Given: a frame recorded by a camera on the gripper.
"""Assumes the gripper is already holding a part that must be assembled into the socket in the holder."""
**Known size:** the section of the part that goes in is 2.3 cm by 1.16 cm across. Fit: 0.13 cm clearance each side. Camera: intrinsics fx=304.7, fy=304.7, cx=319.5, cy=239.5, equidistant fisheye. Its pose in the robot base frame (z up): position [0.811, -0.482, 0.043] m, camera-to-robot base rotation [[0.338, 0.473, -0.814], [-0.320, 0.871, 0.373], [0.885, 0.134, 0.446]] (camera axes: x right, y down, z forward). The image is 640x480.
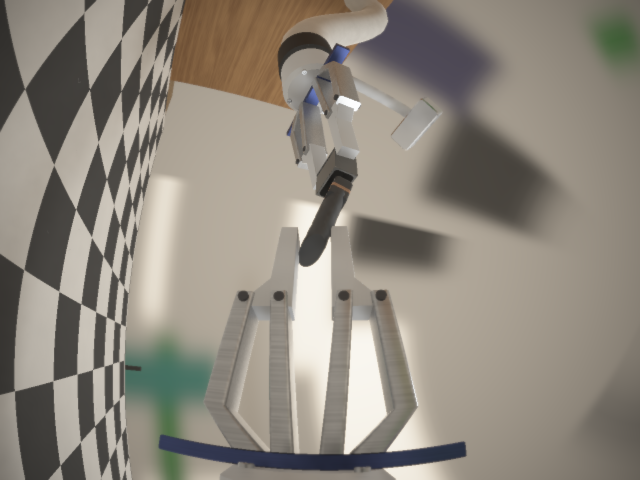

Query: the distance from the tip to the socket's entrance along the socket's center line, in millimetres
11.3 mm

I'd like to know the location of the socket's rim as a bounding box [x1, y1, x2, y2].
[318, 168, 355, 201]

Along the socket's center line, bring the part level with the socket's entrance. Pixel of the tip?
(338, 178)

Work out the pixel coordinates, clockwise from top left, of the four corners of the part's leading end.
(338, 175), (351, 182), (339, 203), (326, 197)

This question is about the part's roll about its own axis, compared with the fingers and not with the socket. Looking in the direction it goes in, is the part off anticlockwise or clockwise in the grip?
clockwise

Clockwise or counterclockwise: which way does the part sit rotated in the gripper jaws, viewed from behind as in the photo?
Clockwise

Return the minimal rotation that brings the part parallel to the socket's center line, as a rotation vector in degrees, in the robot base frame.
[8, -15, 2]

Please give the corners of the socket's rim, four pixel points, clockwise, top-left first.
(335, 168), (355, 176), (336, 201), (318, 194)

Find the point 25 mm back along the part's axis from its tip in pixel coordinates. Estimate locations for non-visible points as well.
(328, 213)

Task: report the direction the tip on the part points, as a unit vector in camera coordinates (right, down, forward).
[0.28, -0.64, 0.71]

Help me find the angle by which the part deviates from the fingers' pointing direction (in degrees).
17°

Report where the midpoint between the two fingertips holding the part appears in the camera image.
(314, 235)

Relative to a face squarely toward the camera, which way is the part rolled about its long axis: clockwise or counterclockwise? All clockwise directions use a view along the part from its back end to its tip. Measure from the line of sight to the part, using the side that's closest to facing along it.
Clockwise

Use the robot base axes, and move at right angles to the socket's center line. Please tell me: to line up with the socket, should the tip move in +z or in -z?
+z

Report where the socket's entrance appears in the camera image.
(336, 186)

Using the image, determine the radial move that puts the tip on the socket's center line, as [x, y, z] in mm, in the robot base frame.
[-2.9, 6.0, 1.5]

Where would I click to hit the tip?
(338, 190)

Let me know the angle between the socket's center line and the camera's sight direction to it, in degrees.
41°

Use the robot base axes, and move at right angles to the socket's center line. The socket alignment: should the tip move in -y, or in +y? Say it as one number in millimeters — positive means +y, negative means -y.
6.0

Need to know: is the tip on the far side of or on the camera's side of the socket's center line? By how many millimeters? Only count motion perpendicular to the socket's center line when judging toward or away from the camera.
Camera's side, 6.6 mm

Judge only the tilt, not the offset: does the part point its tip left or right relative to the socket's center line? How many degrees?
Right, 14°

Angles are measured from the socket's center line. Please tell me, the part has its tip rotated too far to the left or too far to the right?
Too far to the right.

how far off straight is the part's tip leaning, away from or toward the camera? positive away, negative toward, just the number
+10°

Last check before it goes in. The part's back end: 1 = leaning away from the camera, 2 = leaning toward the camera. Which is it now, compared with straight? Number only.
2

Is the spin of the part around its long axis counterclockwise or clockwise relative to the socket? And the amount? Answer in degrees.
Counterclockwise, 5°

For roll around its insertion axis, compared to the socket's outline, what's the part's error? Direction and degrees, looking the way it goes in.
Counterclockwise 5°
